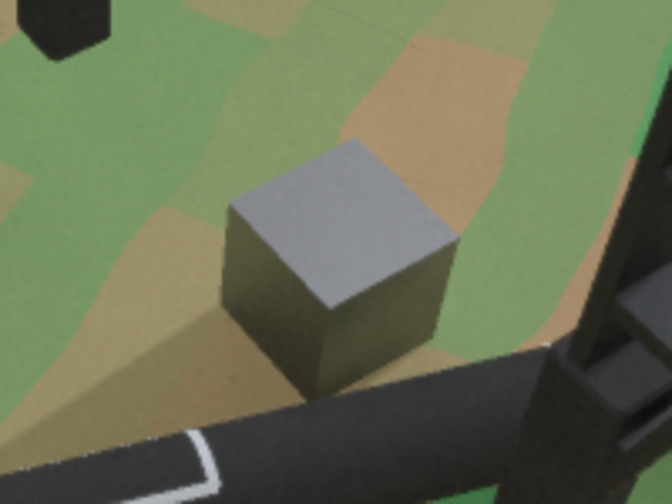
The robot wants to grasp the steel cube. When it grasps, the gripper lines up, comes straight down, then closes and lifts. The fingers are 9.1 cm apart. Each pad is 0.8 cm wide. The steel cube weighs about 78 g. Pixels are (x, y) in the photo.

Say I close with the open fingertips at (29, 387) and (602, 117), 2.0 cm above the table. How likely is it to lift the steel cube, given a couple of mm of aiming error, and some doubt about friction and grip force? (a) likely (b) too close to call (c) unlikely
b
